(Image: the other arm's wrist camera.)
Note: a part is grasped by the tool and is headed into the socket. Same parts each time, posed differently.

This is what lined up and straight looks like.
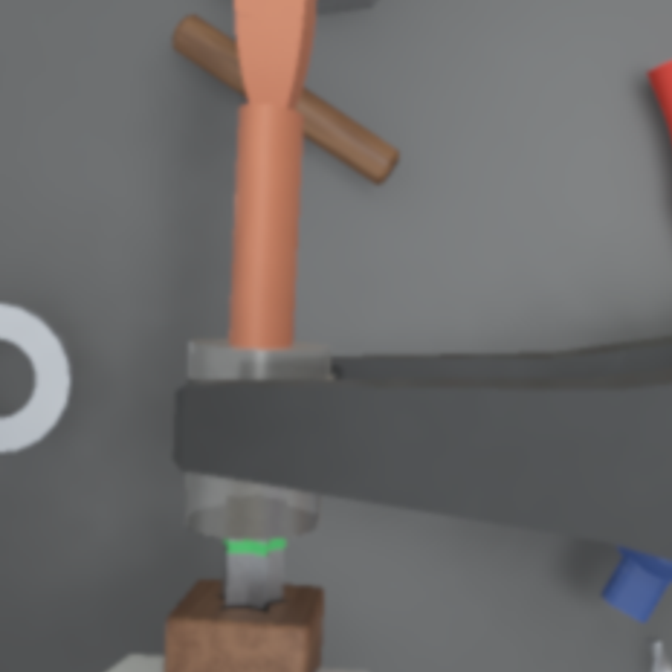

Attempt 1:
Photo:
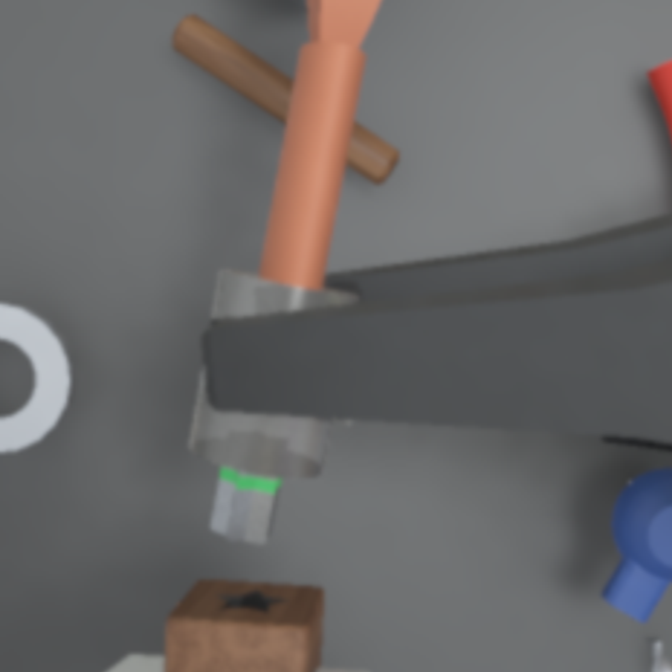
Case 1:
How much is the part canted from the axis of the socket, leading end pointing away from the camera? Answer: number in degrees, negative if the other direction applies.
2
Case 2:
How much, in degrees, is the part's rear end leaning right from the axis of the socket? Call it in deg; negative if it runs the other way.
8
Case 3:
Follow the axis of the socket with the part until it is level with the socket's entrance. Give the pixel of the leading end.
[239, 599]

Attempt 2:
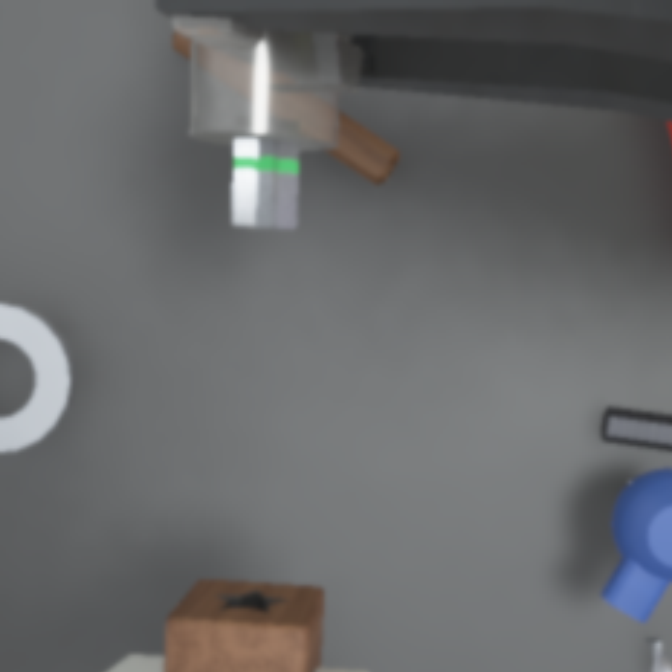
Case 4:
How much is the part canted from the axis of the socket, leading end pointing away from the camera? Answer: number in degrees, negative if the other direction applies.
2
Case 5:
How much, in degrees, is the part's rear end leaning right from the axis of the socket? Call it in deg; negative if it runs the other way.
-1
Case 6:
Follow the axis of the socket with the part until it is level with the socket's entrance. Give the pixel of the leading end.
[245, 607]

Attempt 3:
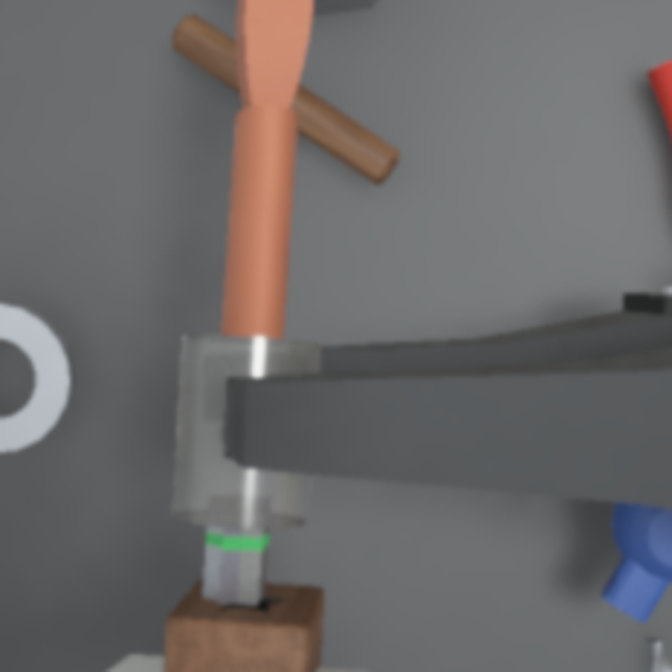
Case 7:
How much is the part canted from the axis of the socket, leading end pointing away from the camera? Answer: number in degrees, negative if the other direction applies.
-6
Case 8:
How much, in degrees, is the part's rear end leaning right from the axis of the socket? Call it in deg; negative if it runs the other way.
1
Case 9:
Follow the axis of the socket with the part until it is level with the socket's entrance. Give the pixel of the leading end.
[235, 604]

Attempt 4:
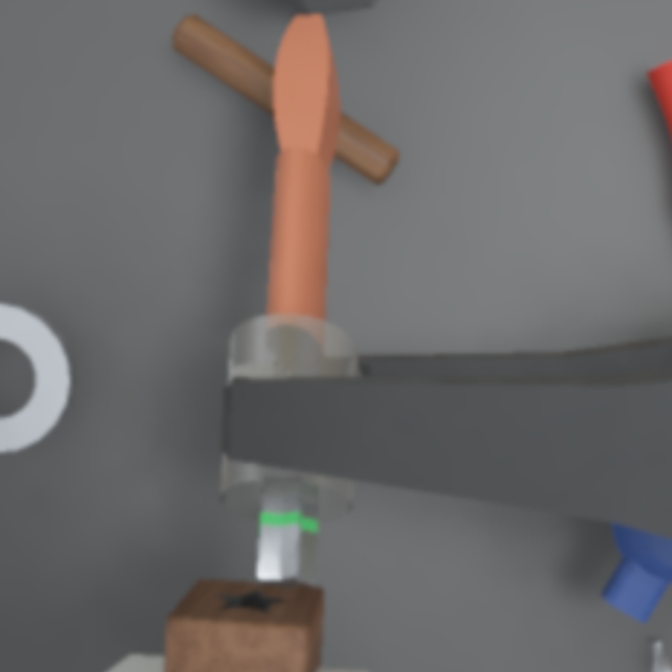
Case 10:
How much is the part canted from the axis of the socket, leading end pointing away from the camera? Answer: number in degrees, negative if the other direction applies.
-28
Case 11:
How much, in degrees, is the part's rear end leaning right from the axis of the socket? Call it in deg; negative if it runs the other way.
1
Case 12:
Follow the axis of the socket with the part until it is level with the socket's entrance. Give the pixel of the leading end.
[281, 604]

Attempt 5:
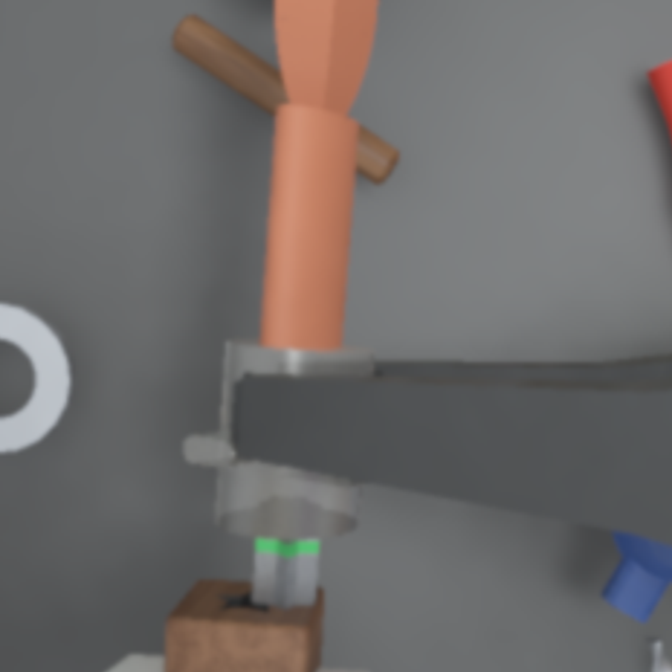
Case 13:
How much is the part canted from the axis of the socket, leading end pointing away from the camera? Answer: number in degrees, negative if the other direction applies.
0
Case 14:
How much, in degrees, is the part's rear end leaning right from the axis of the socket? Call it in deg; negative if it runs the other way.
2
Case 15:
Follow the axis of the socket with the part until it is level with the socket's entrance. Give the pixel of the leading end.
[282, 603]

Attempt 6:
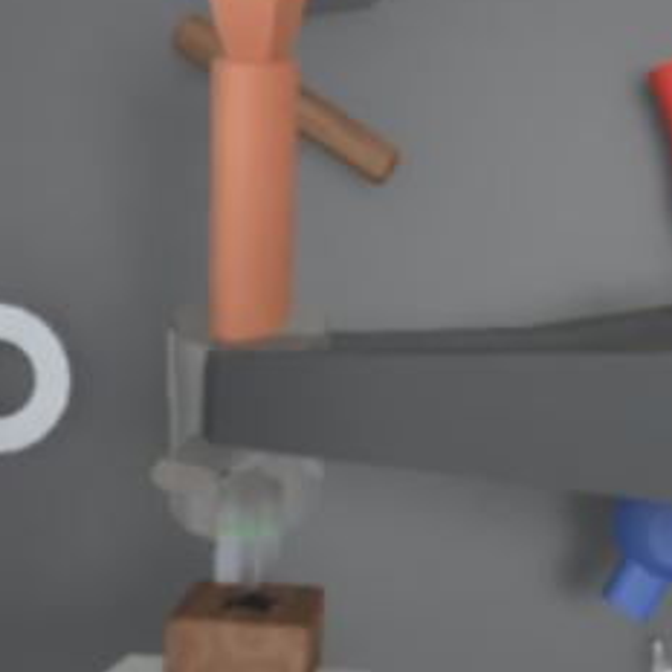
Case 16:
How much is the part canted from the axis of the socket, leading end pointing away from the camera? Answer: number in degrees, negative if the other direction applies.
15
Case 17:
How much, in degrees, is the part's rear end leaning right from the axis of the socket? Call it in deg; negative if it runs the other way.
-1
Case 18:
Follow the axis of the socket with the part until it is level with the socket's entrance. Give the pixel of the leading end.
[243, 611]
